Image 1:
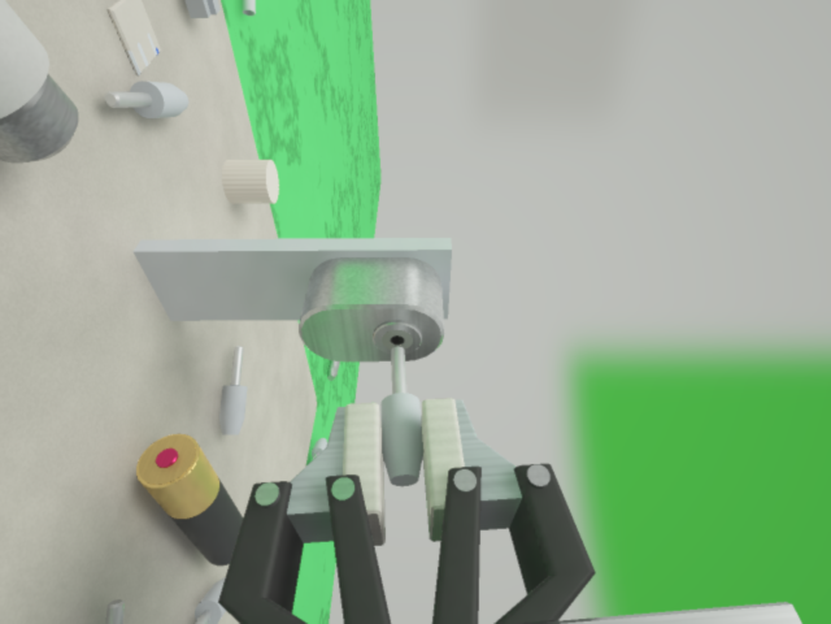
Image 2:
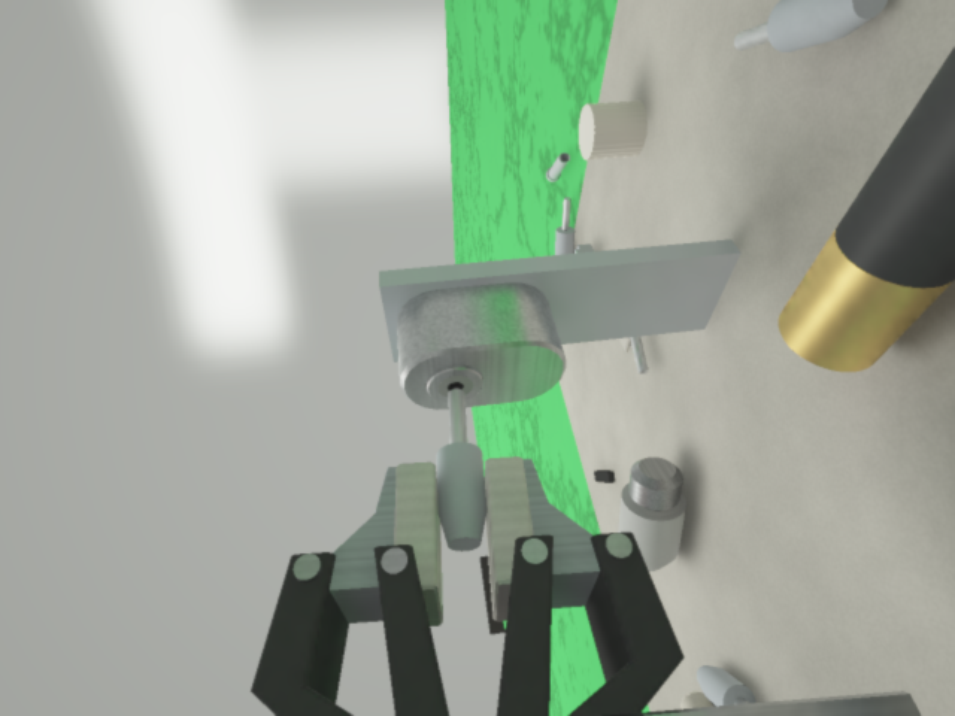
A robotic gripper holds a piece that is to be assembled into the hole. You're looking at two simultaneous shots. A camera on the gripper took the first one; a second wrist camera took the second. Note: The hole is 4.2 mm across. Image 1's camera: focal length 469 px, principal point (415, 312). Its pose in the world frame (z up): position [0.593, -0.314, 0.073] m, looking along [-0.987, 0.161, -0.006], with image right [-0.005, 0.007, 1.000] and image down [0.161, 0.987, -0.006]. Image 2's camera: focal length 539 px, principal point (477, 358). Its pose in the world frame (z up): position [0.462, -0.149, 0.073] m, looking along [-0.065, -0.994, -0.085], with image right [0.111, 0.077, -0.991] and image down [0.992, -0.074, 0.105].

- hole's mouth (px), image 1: (397, 340)
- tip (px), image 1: (397, 349)
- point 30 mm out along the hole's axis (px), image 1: (394, 432)
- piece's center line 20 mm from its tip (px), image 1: (400, 410)
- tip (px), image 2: (456, 392)
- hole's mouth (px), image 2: (455, 387)
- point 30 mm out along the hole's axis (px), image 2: (470, 497)
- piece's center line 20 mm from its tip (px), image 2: (460, 462)
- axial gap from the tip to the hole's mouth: 2 mm
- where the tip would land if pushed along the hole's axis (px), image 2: (455, 384)
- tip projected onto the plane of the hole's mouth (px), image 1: (397, 342)
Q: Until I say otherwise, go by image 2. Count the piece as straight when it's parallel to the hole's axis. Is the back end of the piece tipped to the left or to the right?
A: left
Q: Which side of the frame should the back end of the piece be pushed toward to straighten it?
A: Right
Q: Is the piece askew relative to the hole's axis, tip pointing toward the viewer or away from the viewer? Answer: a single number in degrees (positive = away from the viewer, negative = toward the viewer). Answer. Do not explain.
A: 3
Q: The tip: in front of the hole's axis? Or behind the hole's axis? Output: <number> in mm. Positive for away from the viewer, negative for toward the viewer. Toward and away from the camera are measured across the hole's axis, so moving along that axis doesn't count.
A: -1
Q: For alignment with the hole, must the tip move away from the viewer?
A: yes
